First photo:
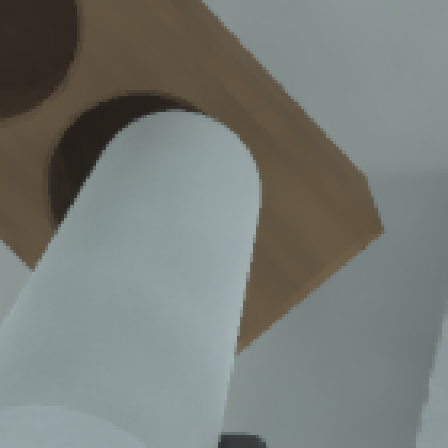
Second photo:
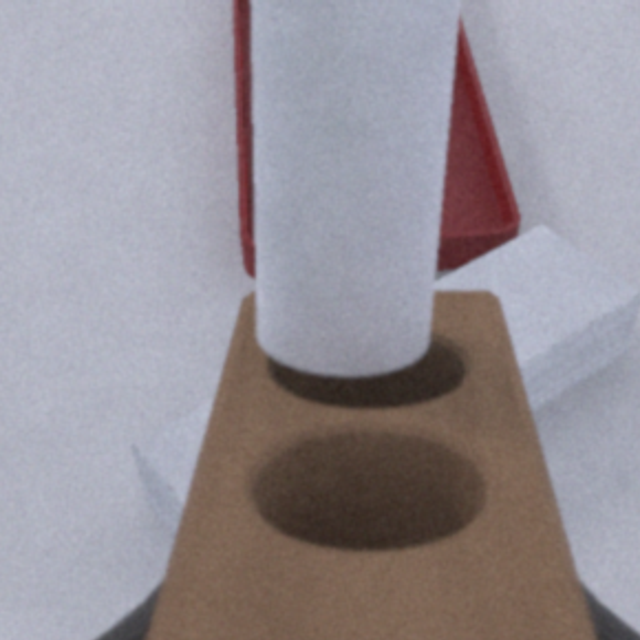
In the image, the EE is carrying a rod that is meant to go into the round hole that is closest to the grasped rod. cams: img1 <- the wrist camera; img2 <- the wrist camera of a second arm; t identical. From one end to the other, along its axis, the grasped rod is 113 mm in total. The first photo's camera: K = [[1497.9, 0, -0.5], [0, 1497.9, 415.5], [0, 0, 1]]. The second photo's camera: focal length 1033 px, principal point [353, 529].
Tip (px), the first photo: [175, 194]
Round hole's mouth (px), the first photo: [138, 187]
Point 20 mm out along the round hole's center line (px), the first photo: [132, 224]
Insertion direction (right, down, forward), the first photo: [0.13, -0.41, 0.90]
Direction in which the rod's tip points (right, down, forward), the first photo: [0.20, -0.40, 0.89]
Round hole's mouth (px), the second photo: [369, 362]
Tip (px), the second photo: [343, 334]
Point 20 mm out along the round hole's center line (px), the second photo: [369, 228]
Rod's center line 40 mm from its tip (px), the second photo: [353, 48]
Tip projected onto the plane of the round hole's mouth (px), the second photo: [343, 350]
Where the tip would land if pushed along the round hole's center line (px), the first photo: [176, 190]
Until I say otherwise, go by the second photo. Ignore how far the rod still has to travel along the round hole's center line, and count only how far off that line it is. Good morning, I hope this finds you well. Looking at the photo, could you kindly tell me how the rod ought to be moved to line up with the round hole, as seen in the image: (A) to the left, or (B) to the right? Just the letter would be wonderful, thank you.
B
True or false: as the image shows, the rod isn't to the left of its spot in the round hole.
False
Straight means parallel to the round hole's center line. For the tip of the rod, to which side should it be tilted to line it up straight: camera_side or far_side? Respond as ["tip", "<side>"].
["tip", "camera_side"]
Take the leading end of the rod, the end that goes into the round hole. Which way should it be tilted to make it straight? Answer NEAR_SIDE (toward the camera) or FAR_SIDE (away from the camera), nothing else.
NEAR_SIDE
